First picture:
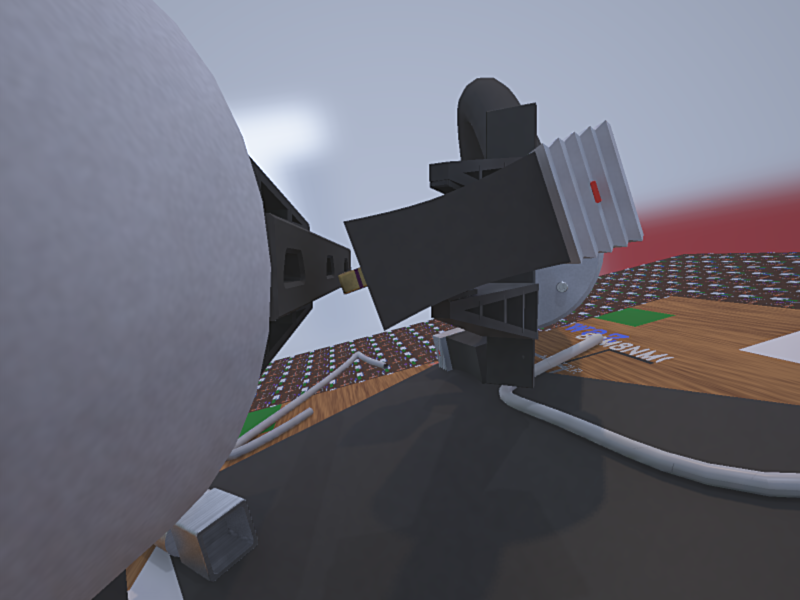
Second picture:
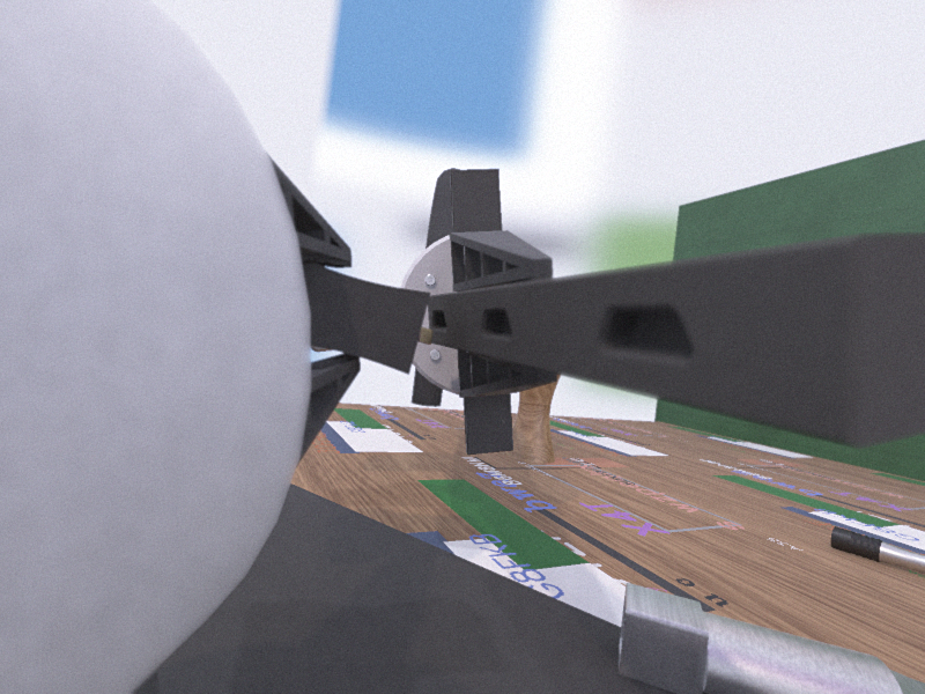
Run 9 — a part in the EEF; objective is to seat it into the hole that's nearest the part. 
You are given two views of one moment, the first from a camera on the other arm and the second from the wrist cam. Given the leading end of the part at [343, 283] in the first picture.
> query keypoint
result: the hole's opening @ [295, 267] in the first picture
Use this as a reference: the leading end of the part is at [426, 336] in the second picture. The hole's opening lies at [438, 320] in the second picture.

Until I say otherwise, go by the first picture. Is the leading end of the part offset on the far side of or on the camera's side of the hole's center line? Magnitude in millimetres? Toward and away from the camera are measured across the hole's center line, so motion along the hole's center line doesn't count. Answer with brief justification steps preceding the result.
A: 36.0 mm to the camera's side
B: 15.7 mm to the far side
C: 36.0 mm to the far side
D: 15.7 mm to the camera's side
The first picture: leading end at [343, 283], hole at [295, 267]
The second picture: leading end at [426, 336], hole at [438, 320]
Let g be the gap along the axis, d the offset away from the first picture's camera, and s the offset downward in the first picture
s ≈ 4.0 mm
In the first picture it looks 11.9 mm out along the axis: 0.98 g + 0.22 d - 0.01 s = 11.9
In the second picture it looks 4.3 mm out along the axis: 0.96 g - 0.26 d + 0.02 s = 4.3
Solving: g = 8.7 mm, d = 15.7 mm
=> B

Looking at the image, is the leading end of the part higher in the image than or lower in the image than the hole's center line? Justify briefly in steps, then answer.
Leading end at [343, 283], hole at [295, 267]
Gap along the axis ≈ 8.7 mm
Pushed straight in, it lands at [309, 284]
Its miss has a component of 17.0 px down in the image
Scale that way ≈ 4.26 px/mm
Offset = 17.0 / 4.26 = 4.0 mm
=> Lower

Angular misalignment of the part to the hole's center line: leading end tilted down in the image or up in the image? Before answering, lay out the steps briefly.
Leading end at [343, 283]
50 mm back along its center line: [527, 216]
If it were straight, that would be at [537, 279]
The difference has a component of 63.4 px up in the image
At about 3.9 px/mm, that's 63.4 / 3.9 = 16.3 mm
Its back end leans asin(16.3 / 50) = 19° that way, so its leading end points down in the image
=> Down
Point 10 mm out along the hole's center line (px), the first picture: [341, 266]
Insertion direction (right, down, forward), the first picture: [-1.00, 0.02, -0.03]
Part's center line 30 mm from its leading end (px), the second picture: [336, 312]
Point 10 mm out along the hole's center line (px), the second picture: [411, 322]
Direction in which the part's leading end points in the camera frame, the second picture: [0.91, 0.24, 0.33]
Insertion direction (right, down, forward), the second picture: [0.95, -0.09, 0.31]
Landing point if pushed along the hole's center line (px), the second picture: [451, 334]

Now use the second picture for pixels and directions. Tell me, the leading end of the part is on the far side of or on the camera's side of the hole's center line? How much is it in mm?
Camera's side, 15.2 mm

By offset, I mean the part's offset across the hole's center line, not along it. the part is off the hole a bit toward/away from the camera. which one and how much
toward, 15.2 mm
